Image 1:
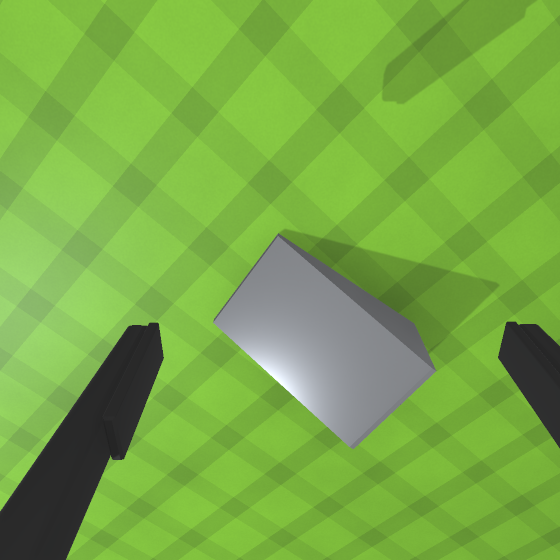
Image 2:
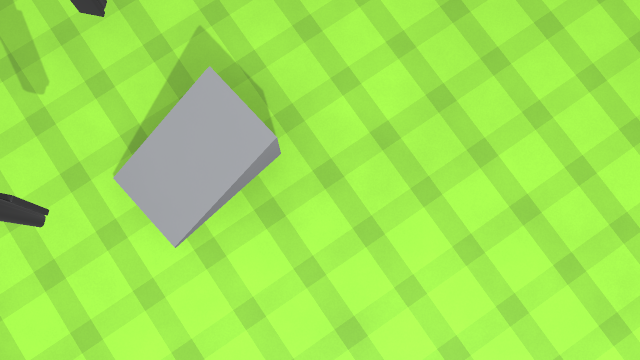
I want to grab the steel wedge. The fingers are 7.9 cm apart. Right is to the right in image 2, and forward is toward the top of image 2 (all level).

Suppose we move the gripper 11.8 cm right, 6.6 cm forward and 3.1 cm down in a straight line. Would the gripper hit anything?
No.
